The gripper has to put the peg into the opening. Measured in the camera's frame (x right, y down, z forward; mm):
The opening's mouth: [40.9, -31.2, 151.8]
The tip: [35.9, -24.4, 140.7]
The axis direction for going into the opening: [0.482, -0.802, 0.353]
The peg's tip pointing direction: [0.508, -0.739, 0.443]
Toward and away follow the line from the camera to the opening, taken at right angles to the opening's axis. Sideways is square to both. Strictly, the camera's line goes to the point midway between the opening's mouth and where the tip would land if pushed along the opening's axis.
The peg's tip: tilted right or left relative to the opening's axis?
Right
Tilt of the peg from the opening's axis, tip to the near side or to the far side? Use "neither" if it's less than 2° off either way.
Far side
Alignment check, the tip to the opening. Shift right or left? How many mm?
0.4 mm left
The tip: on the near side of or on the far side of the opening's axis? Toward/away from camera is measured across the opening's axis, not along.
Near side
